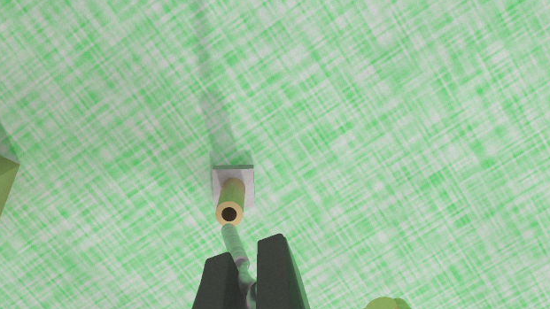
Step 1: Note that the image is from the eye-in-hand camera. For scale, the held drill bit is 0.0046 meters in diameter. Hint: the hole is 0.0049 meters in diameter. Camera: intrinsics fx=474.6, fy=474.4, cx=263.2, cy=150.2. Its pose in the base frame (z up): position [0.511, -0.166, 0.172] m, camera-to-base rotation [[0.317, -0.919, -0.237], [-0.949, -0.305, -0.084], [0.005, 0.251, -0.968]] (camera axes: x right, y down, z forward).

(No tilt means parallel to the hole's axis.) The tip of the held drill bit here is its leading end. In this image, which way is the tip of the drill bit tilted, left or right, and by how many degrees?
Left, 11 degrees
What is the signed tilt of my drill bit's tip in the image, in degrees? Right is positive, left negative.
-11°
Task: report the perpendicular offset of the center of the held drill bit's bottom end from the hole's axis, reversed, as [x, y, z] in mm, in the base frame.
[0.8, 0.7, 0.0]
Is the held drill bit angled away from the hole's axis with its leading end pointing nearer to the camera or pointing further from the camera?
Further
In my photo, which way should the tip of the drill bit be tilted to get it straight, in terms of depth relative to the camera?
Toward the camera
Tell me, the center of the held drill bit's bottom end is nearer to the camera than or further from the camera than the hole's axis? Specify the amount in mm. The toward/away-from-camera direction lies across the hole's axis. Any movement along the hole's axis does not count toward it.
1 mm further
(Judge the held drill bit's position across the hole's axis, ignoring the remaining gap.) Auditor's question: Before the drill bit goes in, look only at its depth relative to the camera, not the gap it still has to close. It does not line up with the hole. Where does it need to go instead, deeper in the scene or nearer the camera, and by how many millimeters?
Nearer the camera, 1 mm
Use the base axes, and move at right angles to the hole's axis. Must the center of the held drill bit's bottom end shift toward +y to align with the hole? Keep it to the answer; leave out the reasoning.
Yes
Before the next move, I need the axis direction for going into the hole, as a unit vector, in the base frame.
[0.00, 0.00, -1.00]
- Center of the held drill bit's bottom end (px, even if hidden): (228, 229)
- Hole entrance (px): (229, 214)
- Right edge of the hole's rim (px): (236, 215)
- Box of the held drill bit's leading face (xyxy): [222, 224, 234, 235]
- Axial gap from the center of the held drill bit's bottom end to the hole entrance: 10 mm
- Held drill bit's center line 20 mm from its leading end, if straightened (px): (223, 261)
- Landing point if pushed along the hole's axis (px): (230, 217)
